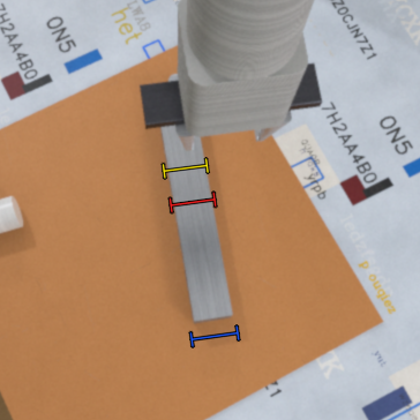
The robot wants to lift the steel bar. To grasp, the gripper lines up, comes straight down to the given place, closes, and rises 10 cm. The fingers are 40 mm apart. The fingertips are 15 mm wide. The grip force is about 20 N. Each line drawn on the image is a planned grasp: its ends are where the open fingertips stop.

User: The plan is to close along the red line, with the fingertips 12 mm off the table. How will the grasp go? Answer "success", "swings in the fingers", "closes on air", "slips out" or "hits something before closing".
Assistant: success
